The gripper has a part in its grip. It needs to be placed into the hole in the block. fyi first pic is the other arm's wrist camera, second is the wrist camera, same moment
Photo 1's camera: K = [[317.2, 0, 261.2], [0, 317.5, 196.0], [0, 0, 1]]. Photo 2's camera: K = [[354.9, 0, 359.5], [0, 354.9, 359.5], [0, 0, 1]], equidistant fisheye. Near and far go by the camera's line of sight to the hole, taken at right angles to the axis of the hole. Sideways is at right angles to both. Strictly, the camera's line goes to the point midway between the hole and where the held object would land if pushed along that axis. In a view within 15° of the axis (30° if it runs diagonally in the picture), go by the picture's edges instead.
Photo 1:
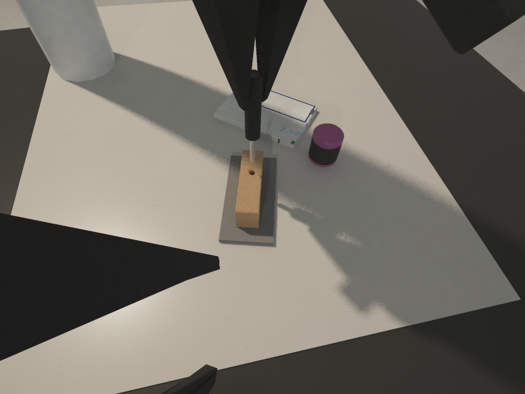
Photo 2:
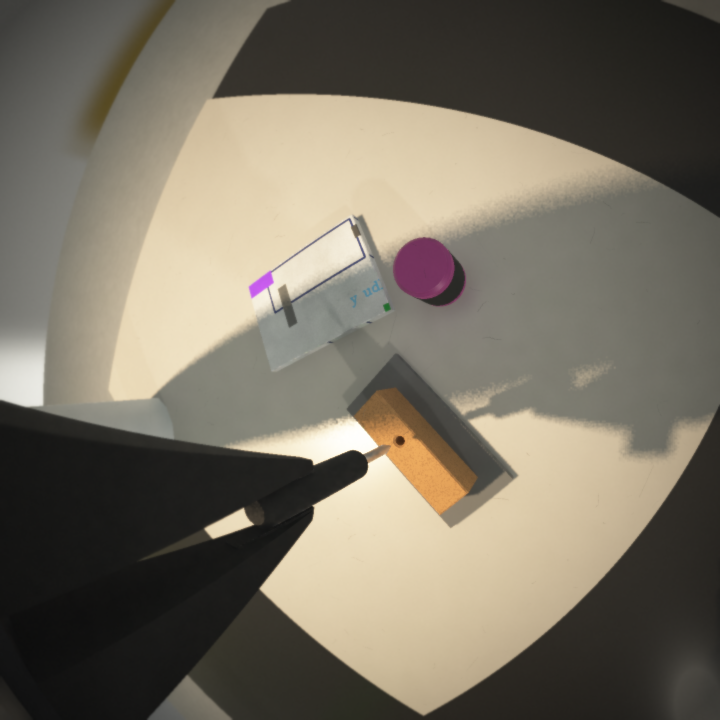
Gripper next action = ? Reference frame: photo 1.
It's lined up and straight, so slide it straight in.
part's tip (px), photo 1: (252, 163)
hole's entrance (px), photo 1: (252, 172)
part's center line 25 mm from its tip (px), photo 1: (252, 143)
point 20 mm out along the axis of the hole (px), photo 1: (252, 157)
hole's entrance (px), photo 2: (399, 441)
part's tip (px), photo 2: (390, 446)
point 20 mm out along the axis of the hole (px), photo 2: (382, 449)
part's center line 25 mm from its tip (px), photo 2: (365, 458)
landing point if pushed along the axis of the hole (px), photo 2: (399, 441)
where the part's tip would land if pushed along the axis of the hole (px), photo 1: (252, 172)
